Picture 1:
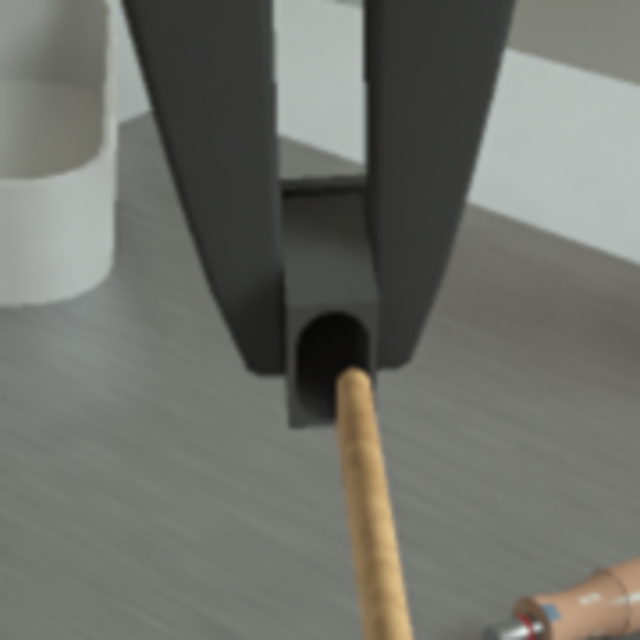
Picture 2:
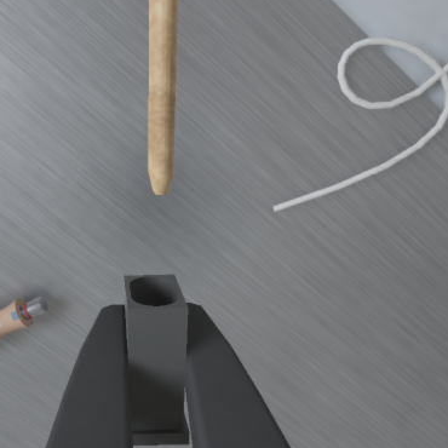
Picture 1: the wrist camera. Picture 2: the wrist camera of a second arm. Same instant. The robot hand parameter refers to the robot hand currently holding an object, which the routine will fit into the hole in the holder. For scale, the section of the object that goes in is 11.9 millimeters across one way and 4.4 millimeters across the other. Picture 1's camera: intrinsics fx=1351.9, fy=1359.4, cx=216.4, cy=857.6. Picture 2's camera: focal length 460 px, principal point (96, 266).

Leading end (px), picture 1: (350, 393)
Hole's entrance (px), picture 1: (332, 367)
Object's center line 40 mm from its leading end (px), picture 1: (377, 574)
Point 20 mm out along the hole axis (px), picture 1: (341, 439)
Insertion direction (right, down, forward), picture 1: [-0.02, -0.78, 0.63]
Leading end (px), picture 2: (160, 191)
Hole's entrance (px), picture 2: (153, 290)
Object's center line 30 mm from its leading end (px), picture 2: (162, 36)
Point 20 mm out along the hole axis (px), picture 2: (154, 216)
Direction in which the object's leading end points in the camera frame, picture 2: [0.03, 0.94, 0.35]
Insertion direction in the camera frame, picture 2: [0.03, 0.94, 0.35]
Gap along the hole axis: 28.8 mm
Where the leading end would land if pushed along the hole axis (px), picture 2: (158, 312)
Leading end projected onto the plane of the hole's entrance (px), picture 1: (335, 289)
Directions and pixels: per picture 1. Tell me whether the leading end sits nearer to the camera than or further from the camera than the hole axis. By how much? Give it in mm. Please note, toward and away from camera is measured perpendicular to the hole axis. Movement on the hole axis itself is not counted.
Nearer, 13.2 mm
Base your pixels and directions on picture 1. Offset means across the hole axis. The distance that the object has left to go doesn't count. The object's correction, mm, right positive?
-2.2 mm
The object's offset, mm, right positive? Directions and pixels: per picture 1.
2.2 mm
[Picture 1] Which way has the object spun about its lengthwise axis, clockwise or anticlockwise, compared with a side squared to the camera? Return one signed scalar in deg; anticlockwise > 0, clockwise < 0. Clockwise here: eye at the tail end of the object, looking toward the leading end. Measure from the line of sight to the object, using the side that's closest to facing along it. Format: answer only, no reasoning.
-9
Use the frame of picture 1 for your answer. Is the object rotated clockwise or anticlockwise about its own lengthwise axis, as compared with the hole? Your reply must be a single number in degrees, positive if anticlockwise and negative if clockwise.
0
